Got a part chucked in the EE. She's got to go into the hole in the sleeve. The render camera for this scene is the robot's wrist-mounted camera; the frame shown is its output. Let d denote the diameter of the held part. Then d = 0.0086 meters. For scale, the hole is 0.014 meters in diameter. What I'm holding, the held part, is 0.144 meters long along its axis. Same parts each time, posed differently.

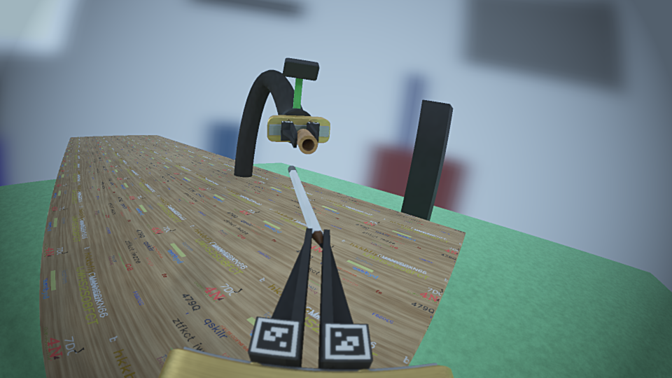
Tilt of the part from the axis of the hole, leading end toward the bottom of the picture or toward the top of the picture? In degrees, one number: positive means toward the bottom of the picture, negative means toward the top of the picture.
-3
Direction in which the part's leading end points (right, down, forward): [-0.28, -0.39, 0.88]

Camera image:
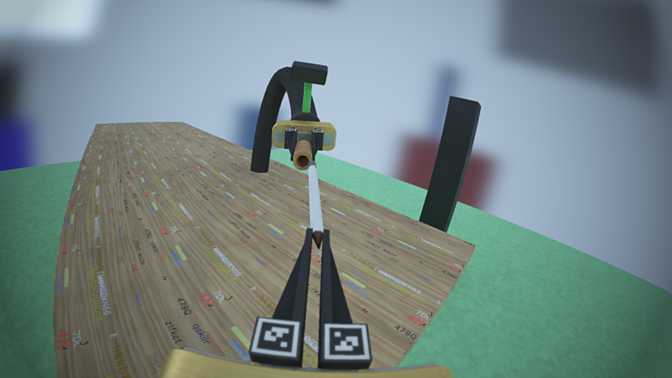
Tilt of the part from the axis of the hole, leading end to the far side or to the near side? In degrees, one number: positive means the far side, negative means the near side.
-2
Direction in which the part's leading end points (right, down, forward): [-0.11, -0.43, 0.89]

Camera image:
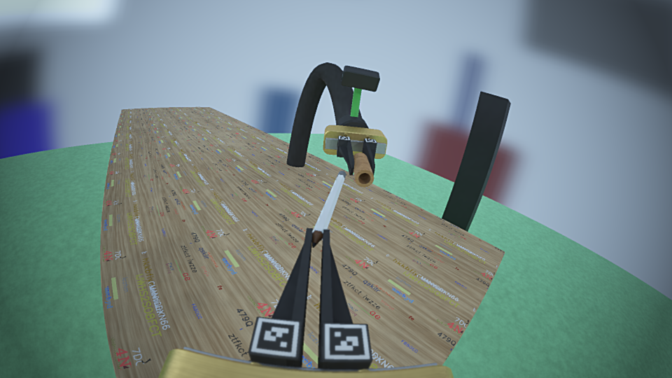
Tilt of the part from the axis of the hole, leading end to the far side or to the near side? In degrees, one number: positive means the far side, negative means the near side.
9
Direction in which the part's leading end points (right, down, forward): [0.14, -0.35, 0.93]
